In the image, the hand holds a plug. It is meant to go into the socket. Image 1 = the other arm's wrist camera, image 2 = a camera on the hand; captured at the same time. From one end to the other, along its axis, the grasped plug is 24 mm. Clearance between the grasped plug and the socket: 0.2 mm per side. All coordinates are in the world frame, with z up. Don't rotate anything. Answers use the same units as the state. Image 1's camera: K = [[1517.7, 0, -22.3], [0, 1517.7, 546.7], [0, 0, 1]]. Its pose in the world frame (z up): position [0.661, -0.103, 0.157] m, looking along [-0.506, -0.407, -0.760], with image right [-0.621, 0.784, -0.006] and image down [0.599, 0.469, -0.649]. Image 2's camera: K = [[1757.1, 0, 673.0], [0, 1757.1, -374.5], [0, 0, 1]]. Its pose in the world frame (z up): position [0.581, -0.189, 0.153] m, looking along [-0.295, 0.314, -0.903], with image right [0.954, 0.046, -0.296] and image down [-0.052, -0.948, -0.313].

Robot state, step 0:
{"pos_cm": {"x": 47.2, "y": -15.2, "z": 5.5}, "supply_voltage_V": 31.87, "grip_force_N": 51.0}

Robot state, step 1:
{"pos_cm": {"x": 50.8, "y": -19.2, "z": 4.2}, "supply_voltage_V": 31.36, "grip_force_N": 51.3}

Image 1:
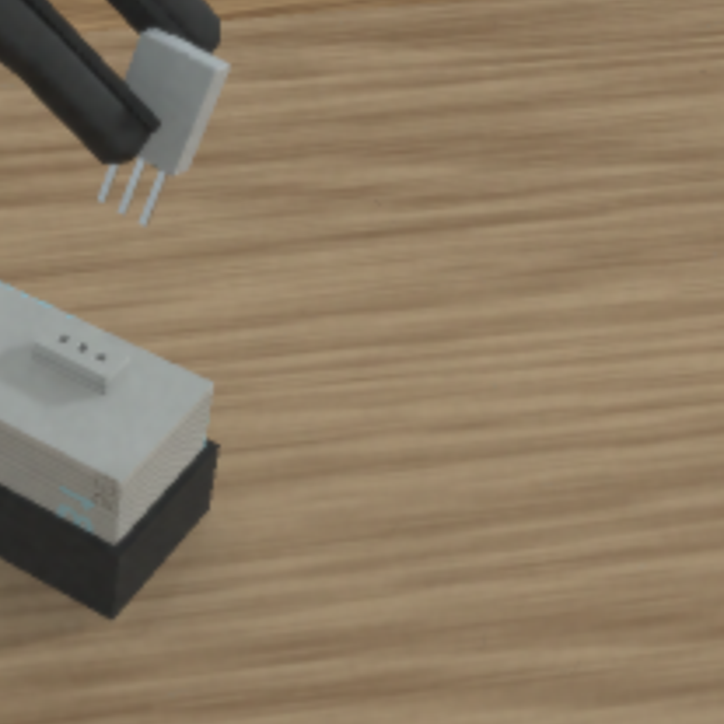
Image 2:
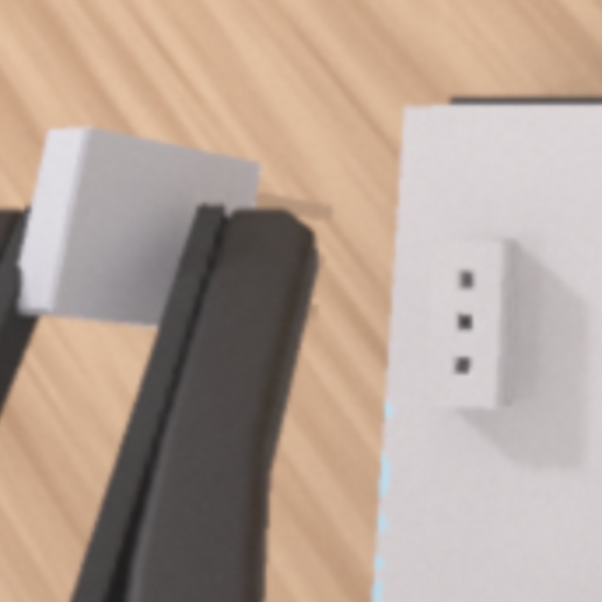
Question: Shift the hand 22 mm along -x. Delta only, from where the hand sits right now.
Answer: {"x": -2.2, "y": 0.0, "z": 0.0}
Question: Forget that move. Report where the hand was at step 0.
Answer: {"x": 47.2, "y": -15.2, "z": 5.5}
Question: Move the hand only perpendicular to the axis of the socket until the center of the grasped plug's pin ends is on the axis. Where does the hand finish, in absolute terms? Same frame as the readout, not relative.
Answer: {"x": 50.8, "y": -19.7, "z": 4.2}
